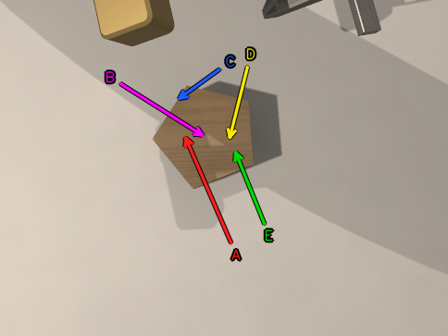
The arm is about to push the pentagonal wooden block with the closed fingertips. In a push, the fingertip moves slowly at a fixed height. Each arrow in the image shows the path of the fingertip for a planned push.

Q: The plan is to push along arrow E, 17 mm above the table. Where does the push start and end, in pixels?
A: From (264, 223) to (235, 152)

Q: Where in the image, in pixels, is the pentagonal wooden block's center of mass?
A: (207, 137)

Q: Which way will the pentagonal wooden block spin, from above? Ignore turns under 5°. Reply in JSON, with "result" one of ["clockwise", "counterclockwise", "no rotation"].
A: {"result": "counterclockwise"}
